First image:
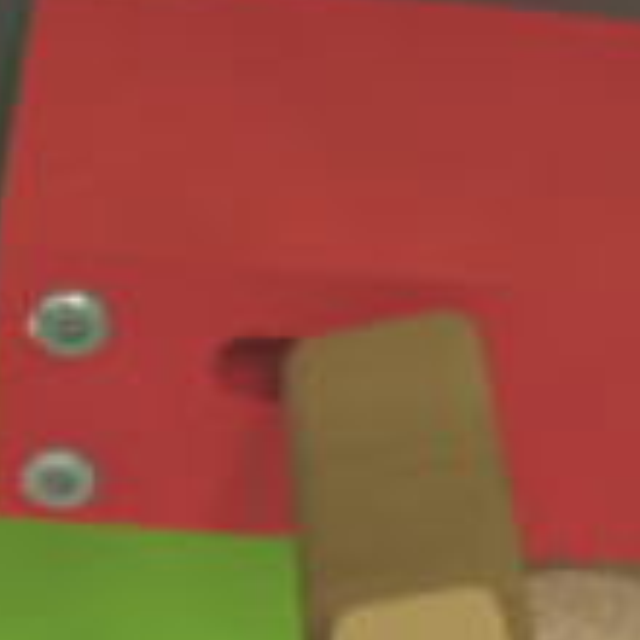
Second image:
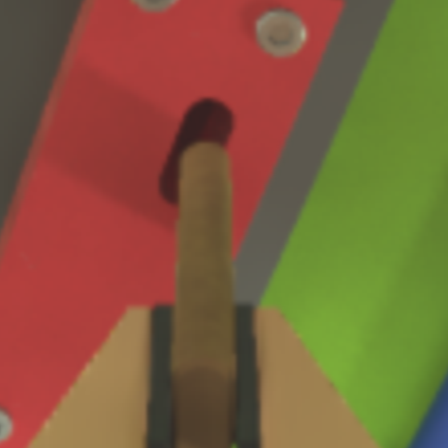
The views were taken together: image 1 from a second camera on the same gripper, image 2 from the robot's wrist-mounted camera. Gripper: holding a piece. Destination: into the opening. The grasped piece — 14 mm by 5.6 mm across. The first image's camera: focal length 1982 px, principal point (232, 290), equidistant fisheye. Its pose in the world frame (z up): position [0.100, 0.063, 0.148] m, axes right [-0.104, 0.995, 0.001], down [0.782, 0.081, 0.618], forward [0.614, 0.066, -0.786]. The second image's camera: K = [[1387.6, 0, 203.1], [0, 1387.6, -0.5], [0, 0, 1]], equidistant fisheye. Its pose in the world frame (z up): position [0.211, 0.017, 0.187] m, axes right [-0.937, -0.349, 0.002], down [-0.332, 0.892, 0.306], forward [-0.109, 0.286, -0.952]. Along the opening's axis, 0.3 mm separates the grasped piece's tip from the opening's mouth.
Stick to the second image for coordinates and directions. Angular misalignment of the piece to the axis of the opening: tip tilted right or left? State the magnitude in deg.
0.5° right

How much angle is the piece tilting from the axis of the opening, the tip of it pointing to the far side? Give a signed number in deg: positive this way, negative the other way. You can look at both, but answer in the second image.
-1.5

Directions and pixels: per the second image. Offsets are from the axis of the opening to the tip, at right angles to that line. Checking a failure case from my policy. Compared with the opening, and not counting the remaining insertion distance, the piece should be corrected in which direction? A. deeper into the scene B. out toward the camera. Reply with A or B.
B

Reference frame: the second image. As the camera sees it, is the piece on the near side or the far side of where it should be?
the far side

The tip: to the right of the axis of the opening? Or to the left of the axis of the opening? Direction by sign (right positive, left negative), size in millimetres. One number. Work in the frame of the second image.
1.1

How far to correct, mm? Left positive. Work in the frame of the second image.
1.1 mm

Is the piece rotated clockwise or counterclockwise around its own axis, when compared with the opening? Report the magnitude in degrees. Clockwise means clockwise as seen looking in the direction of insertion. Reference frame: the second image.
20.5° counterclockwise

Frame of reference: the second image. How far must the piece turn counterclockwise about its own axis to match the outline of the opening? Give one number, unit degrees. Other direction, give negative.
-20.5
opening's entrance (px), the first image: (311, 372)
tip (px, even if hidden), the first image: (378, 349)
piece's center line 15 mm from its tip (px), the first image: (398, 499)
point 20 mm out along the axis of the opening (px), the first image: (321, 578)
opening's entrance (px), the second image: (195, 153)
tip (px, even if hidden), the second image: (205, 194)
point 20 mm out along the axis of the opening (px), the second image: (195, 234)
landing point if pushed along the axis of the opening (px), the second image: (205, 193)
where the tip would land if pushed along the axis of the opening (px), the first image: (378, 346)
